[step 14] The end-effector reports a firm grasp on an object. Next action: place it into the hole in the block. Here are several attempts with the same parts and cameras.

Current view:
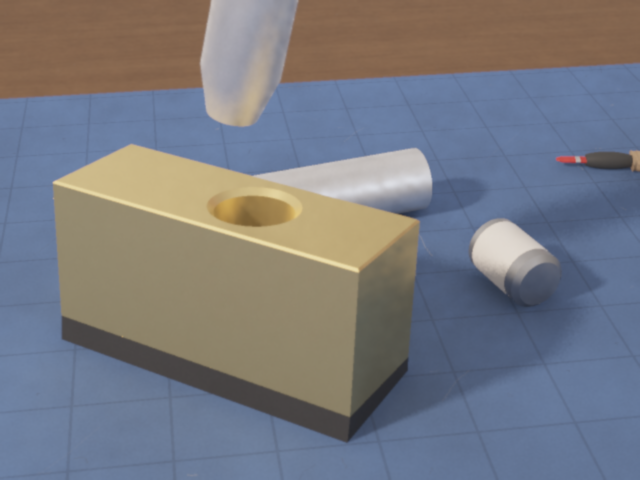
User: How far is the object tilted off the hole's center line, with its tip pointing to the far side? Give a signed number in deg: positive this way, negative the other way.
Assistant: +6

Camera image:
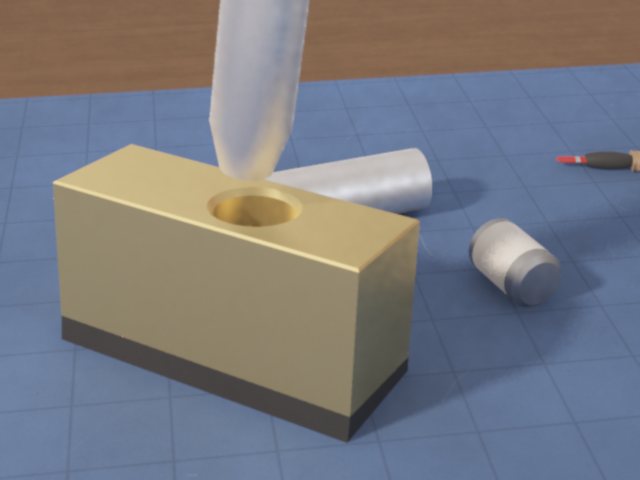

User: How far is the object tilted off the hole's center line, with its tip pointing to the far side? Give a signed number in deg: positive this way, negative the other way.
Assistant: +3

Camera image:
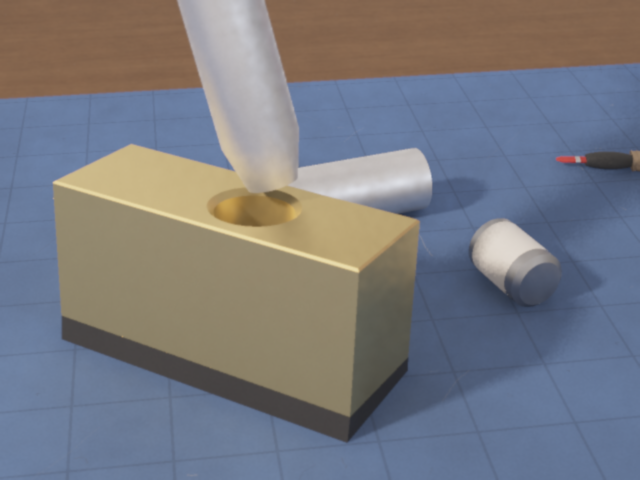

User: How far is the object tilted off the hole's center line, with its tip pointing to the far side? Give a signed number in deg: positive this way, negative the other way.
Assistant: -8

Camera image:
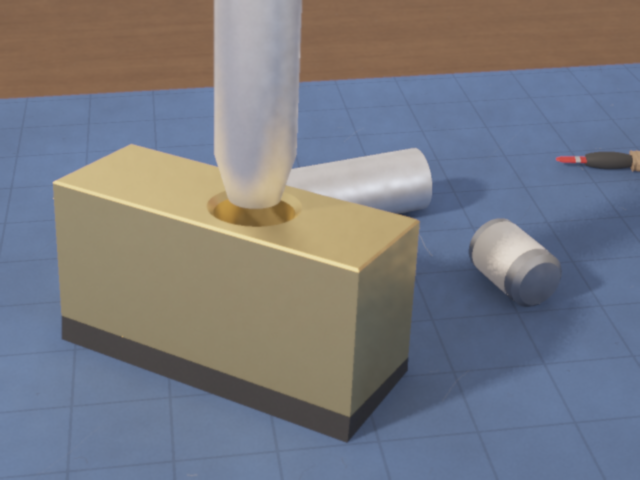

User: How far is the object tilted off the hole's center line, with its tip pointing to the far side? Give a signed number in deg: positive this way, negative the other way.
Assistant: 0

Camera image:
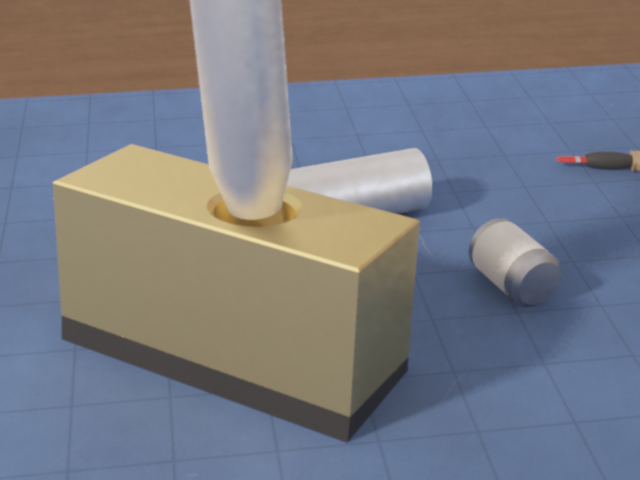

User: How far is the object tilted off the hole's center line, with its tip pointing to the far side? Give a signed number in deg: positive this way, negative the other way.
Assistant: +5
